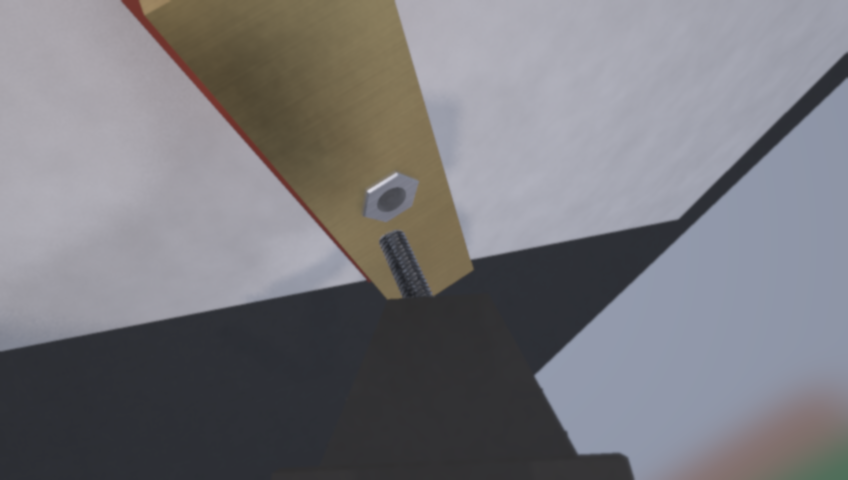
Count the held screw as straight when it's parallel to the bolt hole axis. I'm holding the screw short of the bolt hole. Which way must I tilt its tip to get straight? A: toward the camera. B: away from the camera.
B
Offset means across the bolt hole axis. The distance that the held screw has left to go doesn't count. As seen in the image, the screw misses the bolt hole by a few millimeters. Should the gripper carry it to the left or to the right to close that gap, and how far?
To the right, 4.7 mm
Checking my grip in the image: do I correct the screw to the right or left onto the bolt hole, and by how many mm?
Right, 4.7 mm
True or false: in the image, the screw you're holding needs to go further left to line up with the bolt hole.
False
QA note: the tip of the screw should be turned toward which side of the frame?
Left
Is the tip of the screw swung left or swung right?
It's swung right.
